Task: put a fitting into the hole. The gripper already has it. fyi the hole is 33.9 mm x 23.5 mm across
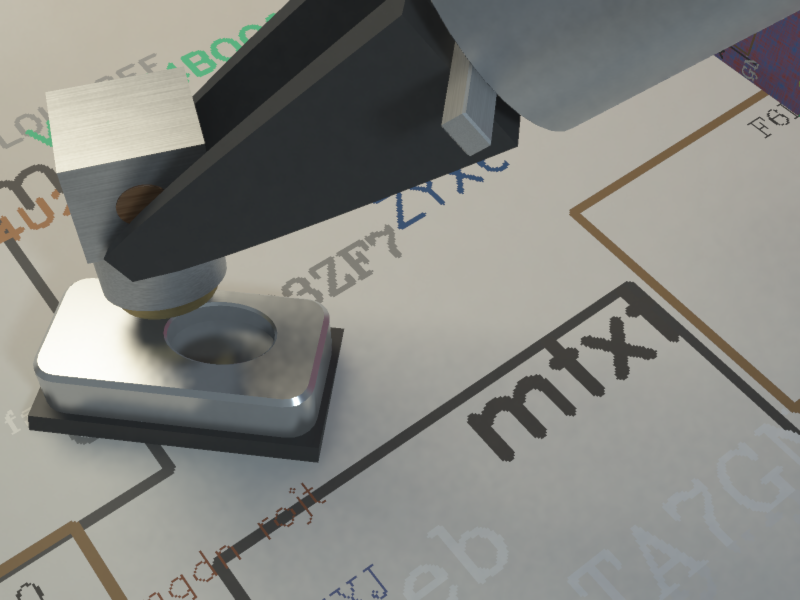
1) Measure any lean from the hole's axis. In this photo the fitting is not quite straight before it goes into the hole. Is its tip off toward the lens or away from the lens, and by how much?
Away from the lens, 2°
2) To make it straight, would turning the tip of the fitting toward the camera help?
Yes
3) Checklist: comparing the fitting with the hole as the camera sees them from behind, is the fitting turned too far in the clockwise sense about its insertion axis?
No
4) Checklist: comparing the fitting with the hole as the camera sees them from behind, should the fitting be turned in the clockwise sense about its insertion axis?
Yes
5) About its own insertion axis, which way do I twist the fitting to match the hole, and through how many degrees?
Clockwise, through 24 degrees.
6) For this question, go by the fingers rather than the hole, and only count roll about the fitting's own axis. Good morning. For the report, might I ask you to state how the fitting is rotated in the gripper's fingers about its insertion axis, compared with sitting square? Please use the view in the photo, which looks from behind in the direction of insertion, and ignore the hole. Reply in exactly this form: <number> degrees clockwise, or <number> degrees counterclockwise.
24 degrees counterclockwise
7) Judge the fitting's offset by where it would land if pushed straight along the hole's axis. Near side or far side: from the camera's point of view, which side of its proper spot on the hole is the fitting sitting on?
Far side
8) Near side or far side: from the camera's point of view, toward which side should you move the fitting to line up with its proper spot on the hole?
Near side
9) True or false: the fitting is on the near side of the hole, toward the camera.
False
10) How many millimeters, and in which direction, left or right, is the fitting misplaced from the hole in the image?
12.8 mm, left
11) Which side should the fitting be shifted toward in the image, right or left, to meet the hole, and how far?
Right, 12.8 mm
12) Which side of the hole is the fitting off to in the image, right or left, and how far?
Left, 12.8 mm
